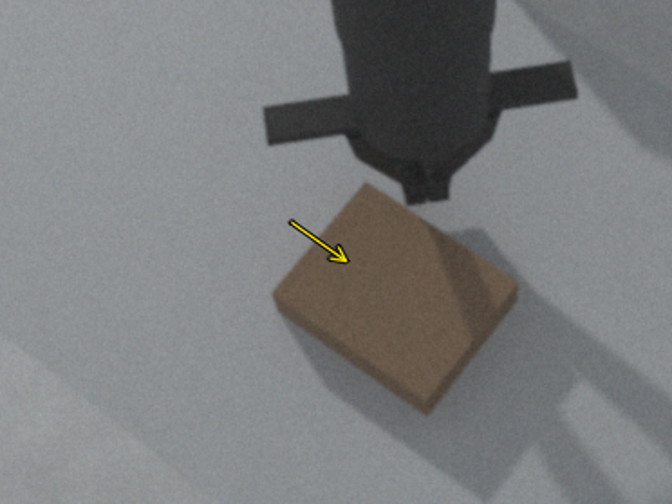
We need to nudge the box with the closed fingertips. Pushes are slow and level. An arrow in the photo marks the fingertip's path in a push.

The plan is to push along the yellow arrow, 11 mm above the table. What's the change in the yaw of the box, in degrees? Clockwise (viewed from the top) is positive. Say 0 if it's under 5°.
0
